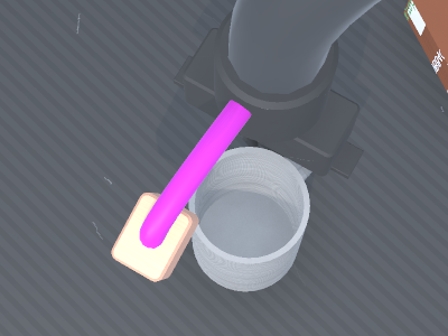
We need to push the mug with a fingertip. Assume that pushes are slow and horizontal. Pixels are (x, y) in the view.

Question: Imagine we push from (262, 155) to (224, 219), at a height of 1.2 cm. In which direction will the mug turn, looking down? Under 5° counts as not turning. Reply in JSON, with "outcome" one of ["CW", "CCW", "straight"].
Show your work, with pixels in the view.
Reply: In the view, it goes mostly down.
The center of mass is at (253, 218). Projected to the push's height, it's at (252, 228).
The push's line passes left of the center of mass.
Pushing down, left of the center of mass, turns it counterclockwise.
Answer: {"outcome": "CCW"}
